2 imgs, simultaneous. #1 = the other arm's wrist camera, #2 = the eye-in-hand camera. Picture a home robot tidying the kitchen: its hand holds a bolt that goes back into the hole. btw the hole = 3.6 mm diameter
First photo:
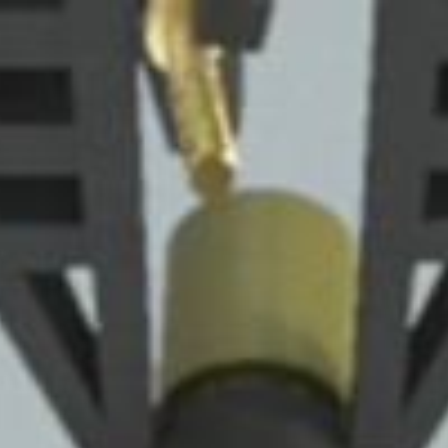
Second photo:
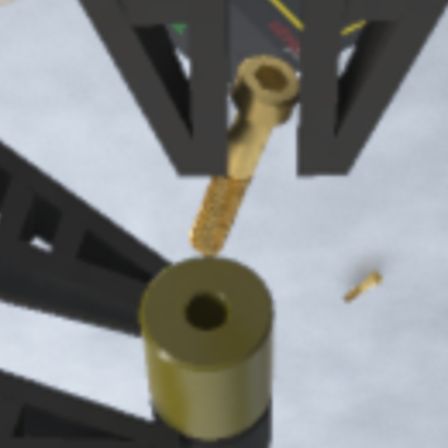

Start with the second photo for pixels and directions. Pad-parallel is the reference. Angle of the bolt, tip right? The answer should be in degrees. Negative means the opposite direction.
-17

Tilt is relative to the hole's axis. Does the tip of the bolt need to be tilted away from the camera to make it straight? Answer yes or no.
yes

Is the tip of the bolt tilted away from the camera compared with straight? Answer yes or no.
no

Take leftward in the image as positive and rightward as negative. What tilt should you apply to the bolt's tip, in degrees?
-17°

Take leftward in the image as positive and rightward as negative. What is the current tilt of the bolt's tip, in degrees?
17°

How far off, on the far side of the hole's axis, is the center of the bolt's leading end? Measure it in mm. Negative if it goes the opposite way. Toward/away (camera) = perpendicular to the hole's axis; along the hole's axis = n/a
3.2

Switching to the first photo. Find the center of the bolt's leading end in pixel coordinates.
[211, 177]

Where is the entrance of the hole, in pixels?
[261, 256]

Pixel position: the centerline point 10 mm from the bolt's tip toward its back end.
[193, 80]

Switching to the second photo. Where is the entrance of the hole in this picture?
[207, 310]

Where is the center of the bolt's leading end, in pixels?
[205, 241]

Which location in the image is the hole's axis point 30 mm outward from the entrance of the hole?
[193, 33]

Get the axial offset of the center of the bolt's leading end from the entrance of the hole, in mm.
4.7

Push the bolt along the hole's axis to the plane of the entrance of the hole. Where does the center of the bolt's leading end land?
[207, 277]

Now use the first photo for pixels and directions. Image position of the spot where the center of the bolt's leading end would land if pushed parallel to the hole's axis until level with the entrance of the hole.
[207, 245]
